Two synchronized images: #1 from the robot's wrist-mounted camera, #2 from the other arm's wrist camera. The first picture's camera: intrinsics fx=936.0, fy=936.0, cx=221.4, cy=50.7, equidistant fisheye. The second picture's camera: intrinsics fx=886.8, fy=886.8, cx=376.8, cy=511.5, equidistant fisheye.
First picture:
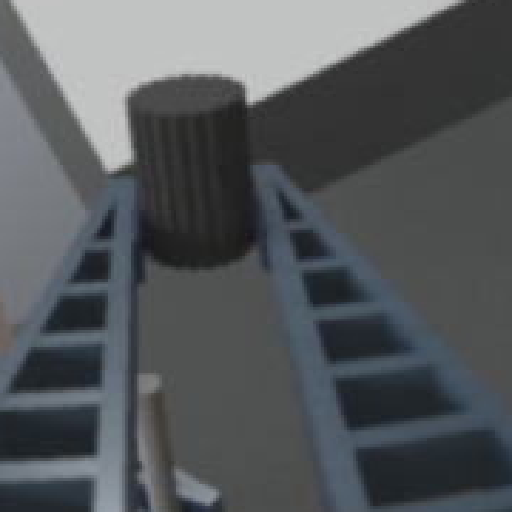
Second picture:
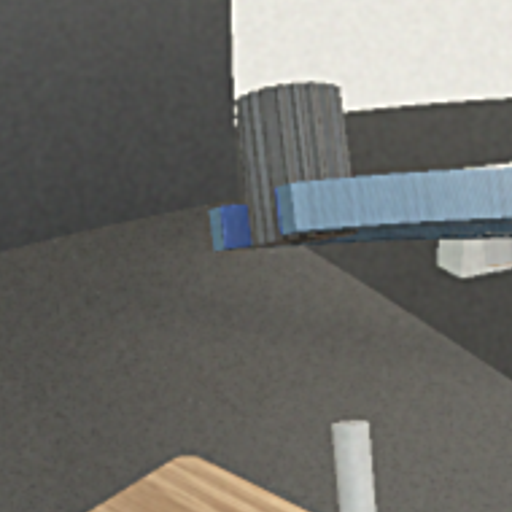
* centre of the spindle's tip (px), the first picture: (144, 383)
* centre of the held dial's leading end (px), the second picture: (305, 239)
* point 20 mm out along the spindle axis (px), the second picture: (338, 288)
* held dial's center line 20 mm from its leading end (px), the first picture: (187, 119)
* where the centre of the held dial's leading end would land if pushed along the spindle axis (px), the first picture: (215, 386)
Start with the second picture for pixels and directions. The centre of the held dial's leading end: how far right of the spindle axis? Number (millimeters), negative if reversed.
-4
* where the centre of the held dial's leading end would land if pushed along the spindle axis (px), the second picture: (320, 417)
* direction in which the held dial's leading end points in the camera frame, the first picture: [0.08, 0.95, 0.30]
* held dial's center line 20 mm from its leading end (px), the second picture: (290, 118)
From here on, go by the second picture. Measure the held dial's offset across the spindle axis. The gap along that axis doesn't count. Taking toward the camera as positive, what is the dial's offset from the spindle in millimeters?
-11 mm
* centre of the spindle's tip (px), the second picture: (350, 423)
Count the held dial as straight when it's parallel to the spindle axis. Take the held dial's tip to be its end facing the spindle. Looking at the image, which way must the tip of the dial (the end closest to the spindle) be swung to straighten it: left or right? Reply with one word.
left
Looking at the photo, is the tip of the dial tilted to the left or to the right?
To the right.
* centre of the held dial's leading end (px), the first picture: (200, 242)
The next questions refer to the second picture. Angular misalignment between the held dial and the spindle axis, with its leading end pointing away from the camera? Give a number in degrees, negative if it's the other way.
2
